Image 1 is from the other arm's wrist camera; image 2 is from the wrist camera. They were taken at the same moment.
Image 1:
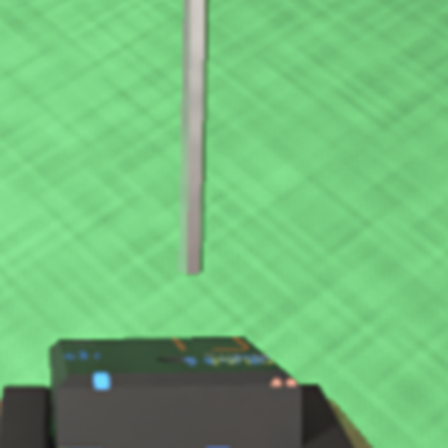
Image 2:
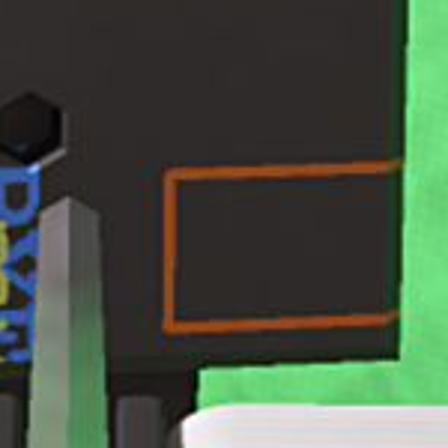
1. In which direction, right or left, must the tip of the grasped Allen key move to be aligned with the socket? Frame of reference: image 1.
Left
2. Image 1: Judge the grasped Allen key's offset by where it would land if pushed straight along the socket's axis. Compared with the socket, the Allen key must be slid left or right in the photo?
Left
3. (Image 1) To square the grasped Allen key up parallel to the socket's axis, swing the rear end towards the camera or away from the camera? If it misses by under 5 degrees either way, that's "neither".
Away
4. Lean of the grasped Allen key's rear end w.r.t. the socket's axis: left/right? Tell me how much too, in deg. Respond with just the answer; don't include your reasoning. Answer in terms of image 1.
Right, 1 degree
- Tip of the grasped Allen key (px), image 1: x=191, y=272
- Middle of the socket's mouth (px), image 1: x=171, y=359
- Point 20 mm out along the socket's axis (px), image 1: x=170, y=198
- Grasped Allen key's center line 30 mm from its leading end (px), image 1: x=195, y=29
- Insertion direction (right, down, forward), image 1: [0.01, 1.00, 0.04]
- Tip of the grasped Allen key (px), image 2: x=69, y=228
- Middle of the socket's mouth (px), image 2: x=30, y=131
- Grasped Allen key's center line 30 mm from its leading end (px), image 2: x=67, y=426
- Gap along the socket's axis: 1.08 cm
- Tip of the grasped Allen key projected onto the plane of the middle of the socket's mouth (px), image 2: x=32, y=179
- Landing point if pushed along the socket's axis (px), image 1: x=192, y=358
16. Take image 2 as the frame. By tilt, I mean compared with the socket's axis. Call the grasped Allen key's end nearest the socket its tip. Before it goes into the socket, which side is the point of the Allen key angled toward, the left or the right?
It's angled toward the right.
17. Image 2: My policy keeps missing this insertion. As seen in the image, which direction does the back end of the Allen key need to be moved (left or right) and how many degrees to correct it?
Right, 10 degrees
